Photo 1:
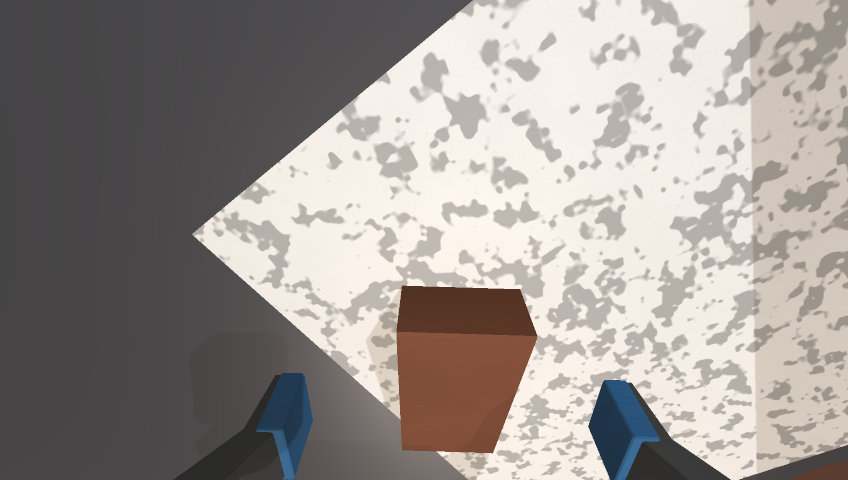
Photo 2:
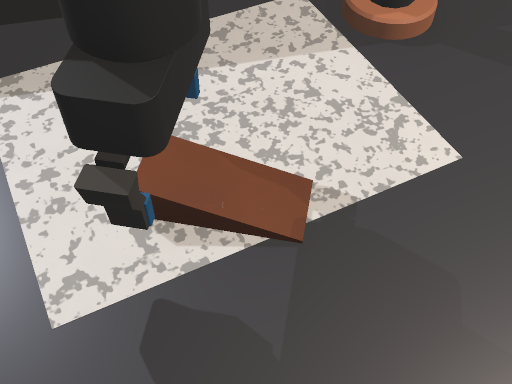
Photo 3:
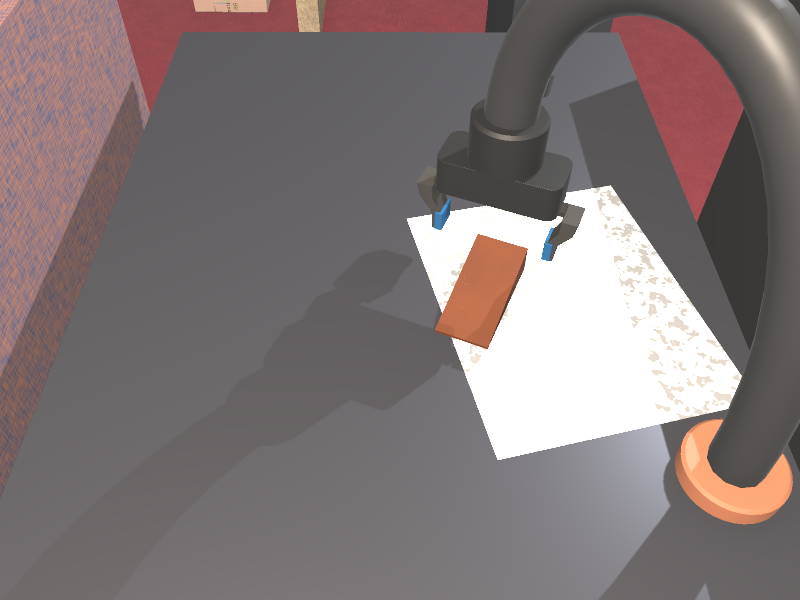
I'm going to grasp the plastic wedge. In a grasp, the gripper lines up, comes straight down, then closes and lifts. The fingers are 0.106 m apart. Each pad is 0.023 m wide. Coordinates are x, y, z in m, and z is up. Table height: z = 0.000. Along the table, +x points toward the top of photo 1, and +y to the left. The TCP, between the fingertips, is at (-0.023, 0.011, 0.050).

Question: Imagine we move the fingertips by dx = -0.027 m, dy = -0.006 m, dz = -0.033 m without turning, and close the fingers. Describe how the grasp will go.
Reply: It's held firmly, and lifts cleanly.
